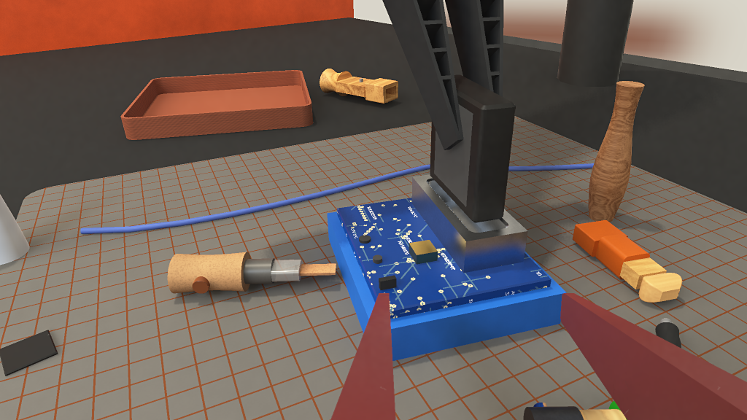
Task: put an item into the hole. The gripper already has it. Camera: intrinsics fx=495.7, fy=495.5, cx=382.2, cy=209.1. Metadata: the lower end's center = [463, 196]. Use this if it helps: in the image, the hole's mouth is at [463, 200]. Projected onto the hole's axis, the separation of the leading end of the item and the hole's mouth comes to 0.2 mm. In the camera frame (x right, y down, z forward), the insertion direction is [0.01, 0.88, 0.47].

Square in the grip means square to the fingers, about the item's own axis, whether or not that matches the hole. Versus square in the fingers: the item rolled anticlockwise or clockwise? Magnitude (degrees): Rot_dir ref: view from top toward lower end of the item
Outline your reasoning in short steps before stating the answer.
Across its lower end, its midline runs from [451, 197] to [475, 194]
Square in the fingers, that would run from [451, 197] to [475, 194]
So it's rolled about 0°
Answer: 0 degrees

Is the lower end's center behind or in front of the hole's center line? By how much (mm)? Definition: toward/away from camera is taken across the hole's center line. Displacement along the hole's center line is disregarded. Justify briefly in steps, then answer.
Lower end at [463, 196], hole at [463, 200]
Gap along the axis ≈ 0.2 mm
Pushed straight in, it lands at [463, 196]
Its miss has a component of 4.4 px away from the viewer
Scale that way ≈ 0.91 px/mm
Offset = 4.4 / 0.91 = 4.8 mm
Answer: Behind, 4.8 mm
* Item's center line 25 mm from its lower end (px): [466, 149]
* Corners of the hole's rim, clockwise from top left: [426, 179], [456, 175], [508, 226], [472, 232]
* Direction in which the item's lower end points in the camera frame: [0.01, 0.88, 0.47]
